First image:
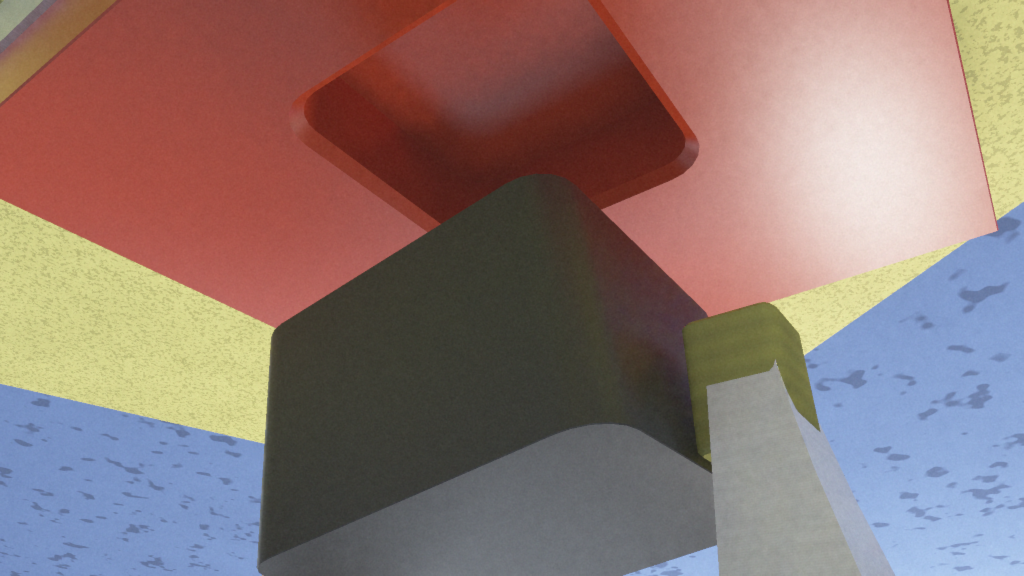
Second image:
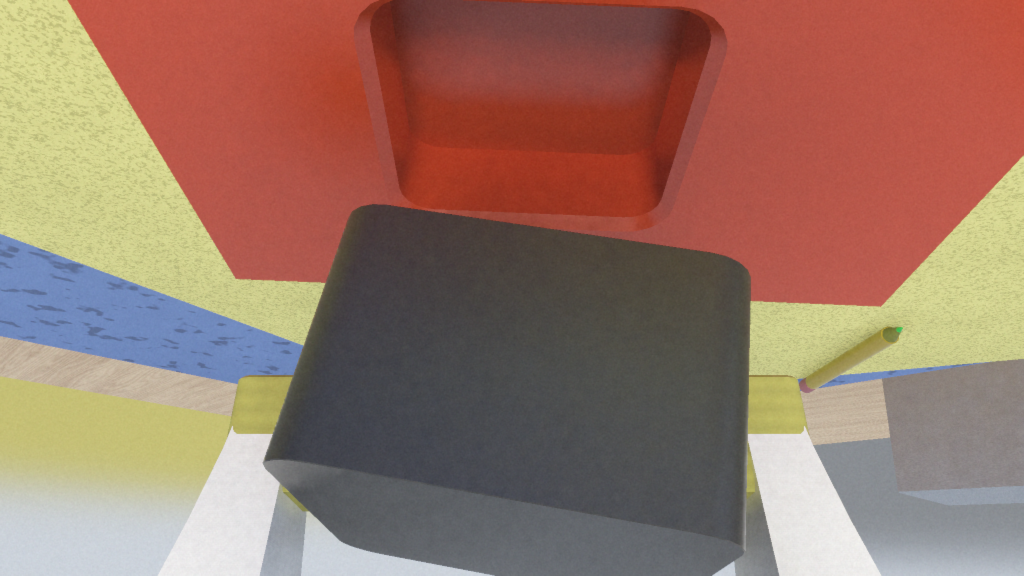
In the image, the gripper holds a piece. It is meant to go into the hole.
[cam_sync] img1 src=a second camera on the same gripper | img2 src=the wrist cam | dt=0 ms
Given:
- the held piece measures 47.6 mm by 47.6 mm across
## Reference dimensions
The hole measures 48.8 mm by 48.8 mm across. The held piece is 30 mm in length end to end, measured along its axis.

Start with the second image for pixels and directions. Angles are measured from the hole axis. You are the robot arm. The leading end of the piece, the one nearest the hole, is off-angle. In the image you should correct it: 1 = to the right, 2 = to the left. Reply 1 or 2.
2
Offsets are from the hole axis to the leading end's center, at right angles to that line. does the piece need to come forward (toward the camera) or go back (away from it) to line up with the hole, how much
back, 0.7 mm
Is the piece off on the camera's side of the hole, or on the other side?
the camera's side
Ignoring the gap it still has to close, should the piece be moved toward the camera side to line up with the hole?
No
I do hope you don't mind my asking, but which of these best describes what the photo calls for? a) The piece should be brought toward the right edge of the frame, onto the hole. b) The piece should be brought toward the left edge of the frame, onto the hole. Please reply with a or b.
b
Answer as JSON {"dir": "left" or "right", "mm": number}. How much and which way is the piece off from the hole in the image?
{"dir": "right", "mm": 1.6}
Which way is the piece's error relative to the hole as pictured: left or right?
Right
